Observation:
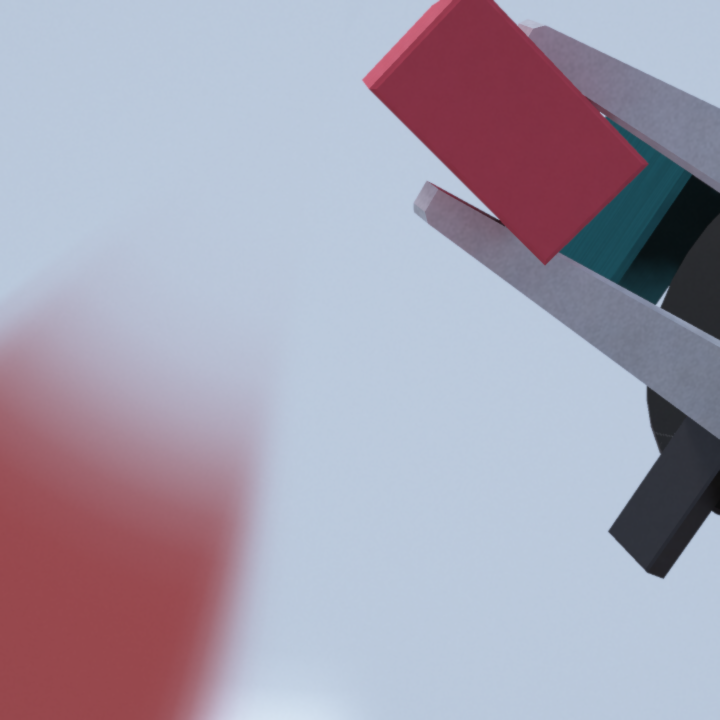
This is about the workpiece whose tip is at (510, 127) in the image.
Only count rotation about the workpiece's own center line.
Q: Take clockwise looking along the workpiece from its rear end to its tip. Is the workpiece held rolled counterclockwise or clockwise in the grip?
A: Counterclockwise
